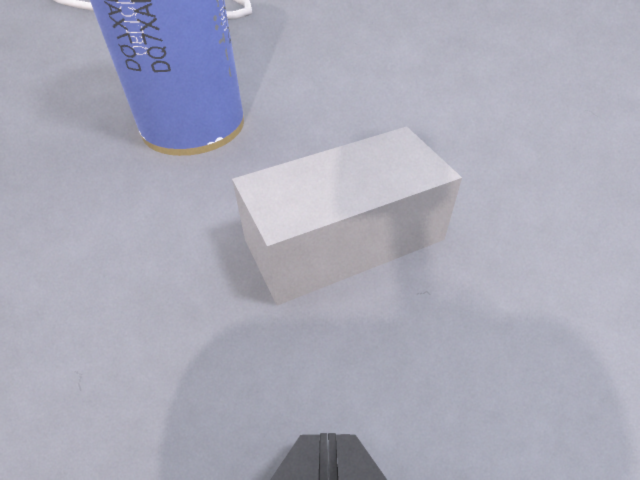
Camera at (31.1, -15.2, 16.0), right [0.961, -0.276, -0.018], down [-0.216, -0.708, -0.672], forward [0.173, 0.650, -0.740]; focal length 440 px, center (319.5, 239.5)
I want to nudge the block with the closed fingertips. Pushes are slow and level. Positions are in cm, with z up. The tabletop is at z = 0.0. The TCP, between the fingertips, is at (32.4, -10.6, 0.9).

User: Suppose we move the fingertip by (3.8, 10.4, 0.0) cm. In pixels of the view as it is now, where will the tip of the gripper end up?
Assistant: (340, 208)

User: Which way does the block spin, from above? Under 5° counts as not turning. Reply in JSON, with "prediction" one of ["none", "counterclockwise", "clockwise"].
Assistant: {"prediction": "clockwise"}
